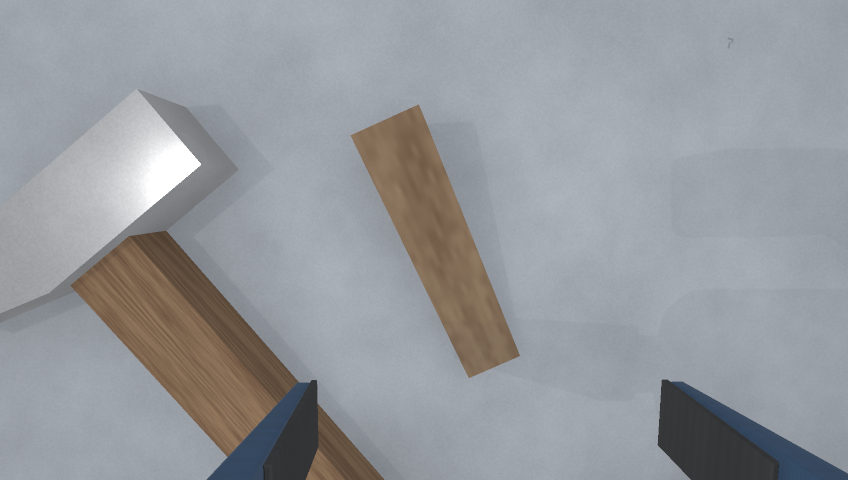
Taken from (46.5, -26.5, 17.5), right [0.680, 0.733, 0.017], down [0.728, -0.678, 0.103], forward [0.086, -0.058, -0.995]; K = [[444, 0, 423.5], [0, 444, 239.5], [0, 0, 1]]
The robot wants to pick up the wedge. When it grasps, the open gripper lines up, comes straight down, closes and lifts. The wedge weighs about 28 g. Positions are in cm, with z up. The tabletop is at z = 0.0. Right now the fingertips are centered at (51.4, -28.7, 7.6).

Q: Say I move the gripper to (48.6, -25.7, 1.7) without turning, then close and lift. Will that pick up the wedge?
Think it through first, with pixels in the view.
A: Open fingertips: (359, 222) and (582, 222)
Their height above the table: 1.7 cm
Way in: clear.
The fingers overlap it by 1.4 cm from their tips.
Width at the pads: 2.7 cm
Once gripped, the pads press on it head-on.
Weight: about 28 g
Center of mass: (430, 222), 0.2 cm horizontally from the middle of where it's gripped
The pads can hold that.
Answer: Yes

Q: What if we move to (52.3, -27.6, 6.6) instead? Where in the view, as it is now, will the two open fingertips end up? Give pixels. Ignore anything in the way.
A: (380, 389) and (689, 389)

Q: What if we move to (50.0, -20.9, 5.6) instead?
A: (508, 143) and (805, 145)

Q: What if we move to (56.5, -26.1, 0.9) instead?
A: (495, 376) and (699, 376)

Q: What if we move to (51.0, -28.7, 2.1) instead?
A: (344, 329) and (568, 329)

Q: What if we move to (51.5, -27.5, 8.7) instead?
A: (352, 404) and (736, 402)

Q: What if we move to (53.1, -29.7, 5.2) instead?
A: (352, 435) and (623, 434)
